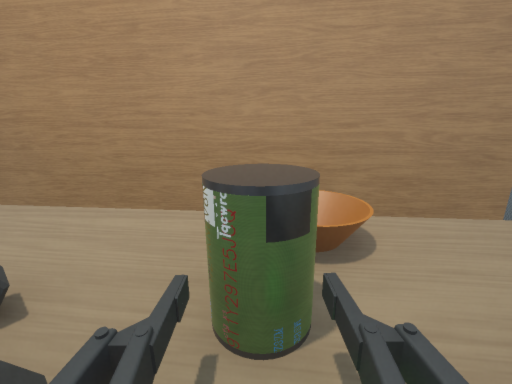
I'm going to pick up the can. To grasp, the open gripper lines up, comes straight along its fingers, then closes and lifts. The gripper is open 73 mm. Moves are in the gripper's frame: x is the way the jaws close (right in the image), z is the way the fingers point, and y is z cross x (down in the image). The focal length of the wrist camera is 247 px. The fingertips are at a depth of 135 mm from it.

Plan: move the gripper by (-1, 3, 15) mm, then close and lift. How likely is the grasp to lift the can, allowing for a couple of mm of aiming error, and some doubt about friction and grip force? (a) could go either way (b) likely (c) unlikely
c

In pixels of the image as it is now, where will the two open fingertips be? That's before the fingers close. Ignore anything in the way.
(193, 274) and (314, 272)

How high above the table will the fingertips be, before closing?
52 mm
